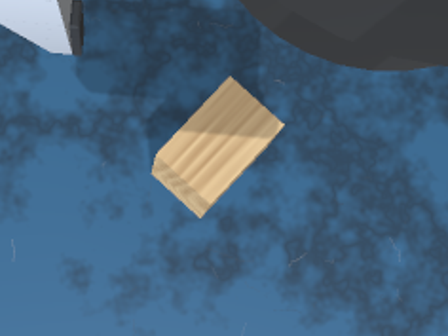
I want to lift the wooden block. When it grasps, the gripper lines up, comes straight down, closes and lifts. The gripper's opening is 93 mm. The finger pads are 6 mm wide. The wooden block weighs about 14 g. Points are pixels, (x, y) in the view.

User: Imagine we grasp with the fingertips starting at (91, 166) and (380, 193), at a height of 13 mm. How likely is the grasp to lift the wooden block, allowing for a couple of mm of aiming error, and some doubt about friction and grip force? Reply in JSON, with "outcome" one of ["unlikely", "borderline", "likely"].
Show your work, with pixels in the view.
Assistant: Way in: clear.
The fingers overlap it by 19 mm from their tips.
Width at the pads: 26 mm
Once gripped, the pads press on it about 15° from head-on.
Weight: about 14 g
Center of mass: (214, 150), 10 mm horizontally from the middle of where it's gripped
The pads can hold that.
Answer: {"outcome": "likely"}
